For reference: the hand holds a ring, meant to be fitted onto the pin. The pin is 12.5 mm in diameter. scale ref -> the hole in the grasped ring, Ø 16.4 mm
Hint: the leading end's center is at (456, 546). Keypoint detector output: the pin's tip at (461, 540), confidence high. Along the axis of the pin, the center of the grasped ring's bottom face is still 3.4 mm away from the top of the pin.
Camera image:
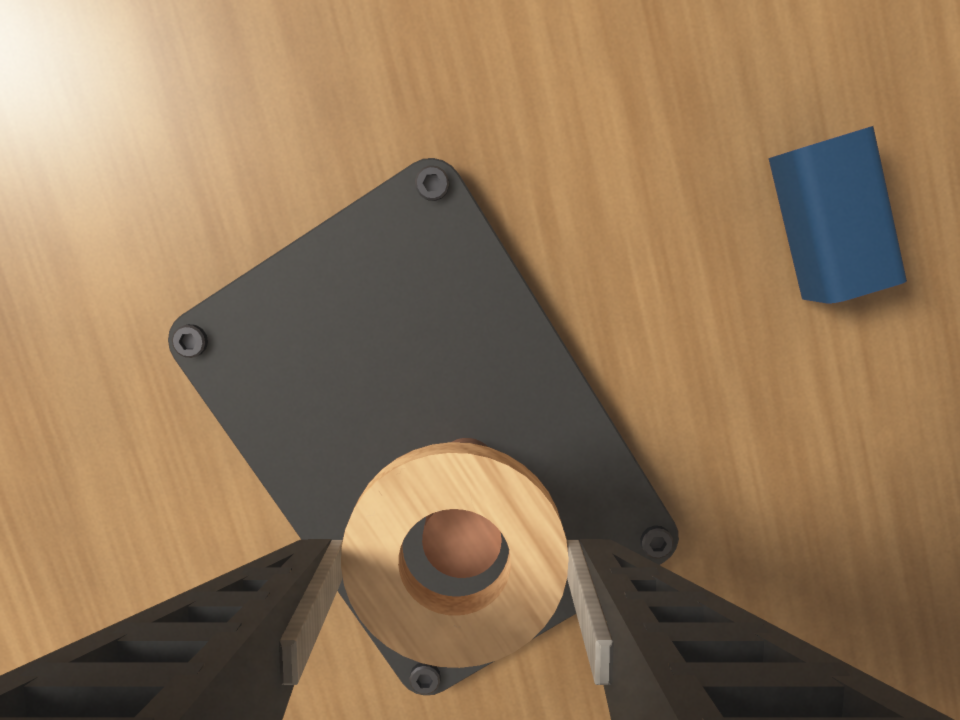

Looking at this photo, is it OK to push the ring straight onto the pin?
Yes. It's lined up and straight, so push it straight on.

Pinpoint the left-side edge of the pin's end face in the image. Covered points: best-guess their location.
(422, 537)

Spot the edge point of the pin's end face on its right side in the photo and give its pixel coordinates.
(501, 543)

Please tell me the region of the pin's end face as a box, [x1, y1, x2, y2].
[422, 502, 501, 577]

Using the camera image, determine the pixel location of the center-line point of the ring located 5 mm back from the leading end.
(454, 560)

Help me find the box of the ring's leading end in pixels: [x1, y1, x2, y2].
[348, 442, 562, 645]

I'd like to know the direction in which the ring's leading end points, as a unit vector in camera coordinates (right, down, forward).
[0.00, -0.15, 0.99]

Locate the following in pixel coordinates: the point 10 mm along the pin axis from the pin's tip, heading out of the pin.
(459, 568)

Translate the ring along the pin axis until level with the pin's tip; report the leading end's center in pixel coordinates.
(456, 537)

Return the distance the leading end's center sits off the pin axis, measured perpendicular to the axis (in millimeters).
0.9 mm
